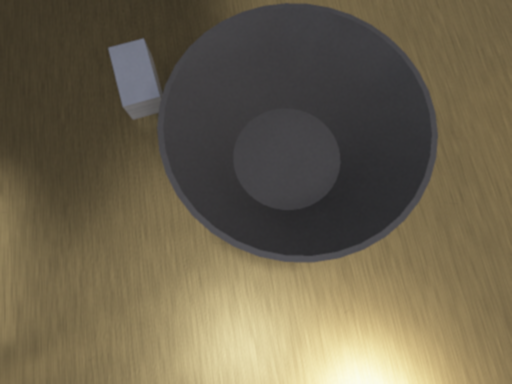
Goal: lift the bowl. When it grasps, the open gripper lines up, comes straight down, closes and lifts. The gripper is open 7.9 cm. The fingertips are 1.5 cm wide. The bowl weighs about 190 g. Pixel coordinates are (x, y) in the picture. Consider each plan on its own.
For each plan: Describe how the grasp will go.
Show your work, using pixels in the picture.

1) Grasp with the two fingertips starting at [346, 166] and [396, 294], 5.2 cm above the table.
Way in: clear.
The fingers overlap it by 1.6 cm from their tips.
Width at the pads: 1.6 cm
Once gripped, the pads press on it about 20° from head-on.
Weight: about 190 g
Center of mass: [290, 144], 7.6 cm horizontally from the middle of where it's gripped
That's more twist than the pads can resist.
Answer: It swings in the fingers, since they grip too far from its center of mass.

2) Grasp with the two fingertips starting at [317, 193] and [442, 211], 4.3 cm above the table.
Way in: clear.
The fingers overlap it by 2.5 cm from their tips.
Width at the pads: 2.9 cm
Once gripped, the pads press on it about 30° from head-on.
Weight: about 190 g
Center of mass: [290, 144], 7.4 cm horizontally from the middle of where it's gripped
That's more twist than the pads can resist.
Answer: It swings in the fingers, since they grip too far from its center of mass.
